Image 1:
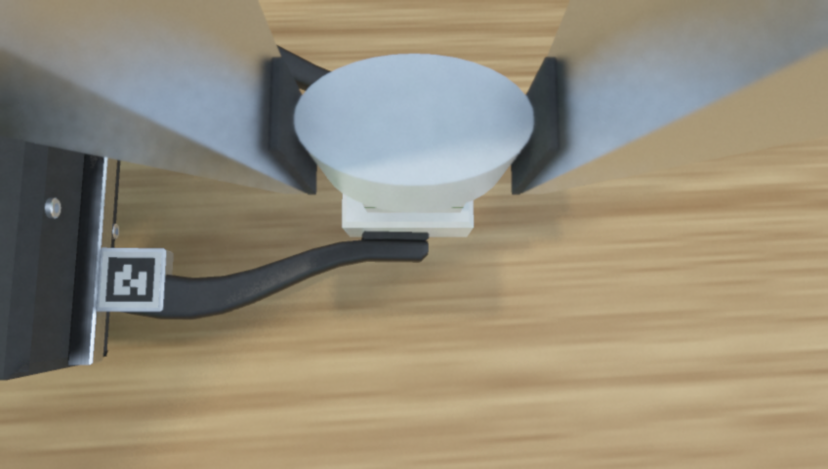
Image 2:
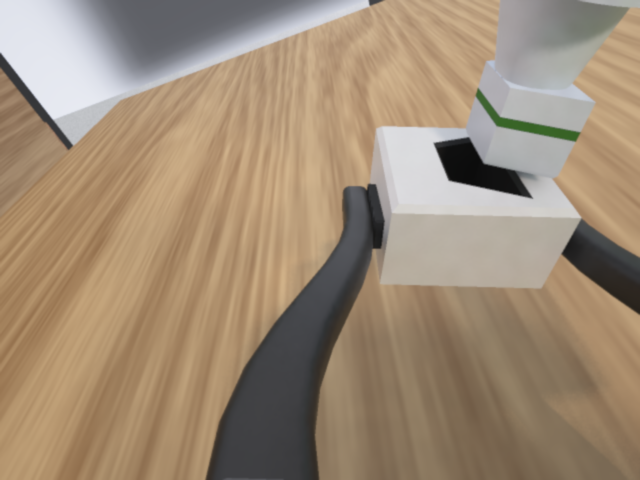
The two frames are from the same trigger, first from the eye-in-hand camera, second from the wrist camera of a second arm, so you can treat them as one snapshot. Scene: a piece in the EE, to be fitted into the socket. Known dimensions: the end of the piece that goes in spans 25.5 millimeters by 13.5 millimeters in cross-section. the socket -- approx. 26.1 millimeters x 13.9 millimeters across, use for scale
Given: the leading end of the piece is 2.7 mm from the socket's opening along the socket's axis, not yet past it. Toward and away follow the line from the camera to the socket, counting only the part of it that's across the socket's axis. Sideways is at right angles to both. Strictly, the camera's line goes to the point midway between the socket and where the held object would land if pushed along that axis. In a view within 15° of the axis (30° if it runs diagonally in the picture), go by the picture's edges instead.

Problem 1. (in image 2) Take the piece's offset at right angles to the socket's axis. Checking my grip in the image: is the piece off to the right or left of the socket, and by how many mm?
Right, 5 mm
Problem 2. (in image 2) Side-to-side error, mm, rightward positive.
5 mm
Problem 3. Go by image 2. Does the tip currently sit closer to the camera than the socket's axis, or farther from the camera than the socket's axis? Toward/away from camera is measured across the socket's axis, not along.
farther
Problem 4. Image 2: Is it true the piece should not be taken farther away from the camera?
Yes
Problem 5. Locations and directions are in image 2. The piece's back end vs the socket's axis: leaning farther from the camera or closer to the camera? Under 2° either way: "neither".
neither
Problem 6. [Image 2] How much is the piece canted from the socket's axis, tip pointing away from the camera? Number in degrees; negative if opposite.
-1
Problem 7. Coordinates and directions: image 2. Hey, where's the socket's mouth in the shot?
(474, 161)
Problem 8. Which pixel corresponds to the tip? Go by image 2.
(502, 148)
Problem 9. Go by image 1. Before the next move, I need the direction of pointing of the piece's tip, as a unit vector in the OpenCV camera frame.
[0.00, 0.11, 0.99]
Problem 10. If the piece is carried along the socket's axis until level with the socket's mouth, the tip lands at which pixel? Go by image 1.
(413, 190)
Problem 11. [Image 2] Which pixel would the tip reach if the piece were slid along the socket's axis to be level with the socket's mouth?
(499, 158)
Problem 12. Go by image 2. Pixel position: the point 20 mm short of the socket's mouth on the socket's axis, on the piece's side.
(502, 71)
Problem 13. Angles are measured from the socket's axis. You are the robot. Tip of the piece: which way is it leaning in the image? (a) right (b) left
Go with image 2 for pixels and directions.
b
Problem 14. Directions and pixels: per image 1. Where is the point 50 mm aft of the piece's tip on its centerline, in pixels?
(413, 139)
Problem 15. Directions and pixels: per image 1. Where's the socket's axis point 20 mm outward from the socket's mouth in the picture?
(407, 149)
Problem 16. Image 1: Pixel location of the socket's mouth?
(408, 169)
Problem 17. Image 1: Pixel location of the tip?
(413, 188)
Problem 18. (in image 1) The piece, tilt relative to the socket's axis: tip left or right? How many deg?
0°
